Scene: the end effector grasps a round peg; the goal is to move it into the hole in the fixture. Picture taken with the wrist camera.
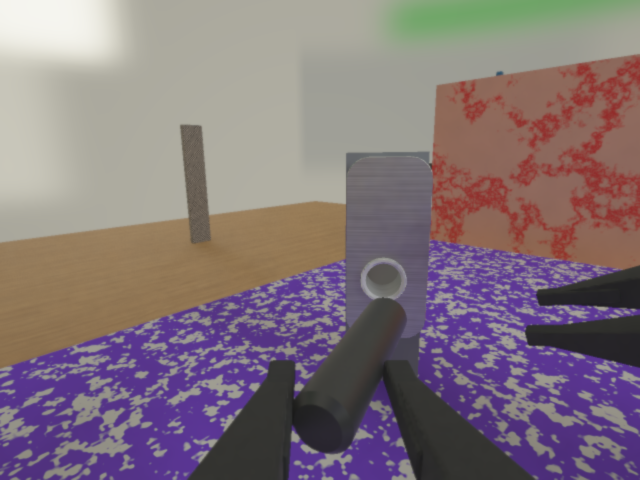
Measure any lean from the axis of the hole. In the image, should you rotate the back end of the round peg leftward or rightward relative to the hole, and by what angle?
Rightward, 15.7°
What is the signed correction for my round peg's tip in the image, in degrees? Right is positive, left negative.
-15.7°
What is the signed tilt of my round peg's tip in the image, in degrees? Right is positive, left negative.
15.7°
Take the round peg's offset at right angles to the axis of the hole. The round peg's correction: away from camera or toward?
Away from the camera.
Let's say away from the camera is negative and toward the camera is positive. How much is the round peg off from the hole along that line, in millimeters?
+3.6 mm
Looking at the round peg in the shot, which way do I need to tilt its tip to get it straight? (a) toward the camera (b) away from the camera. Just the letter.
a
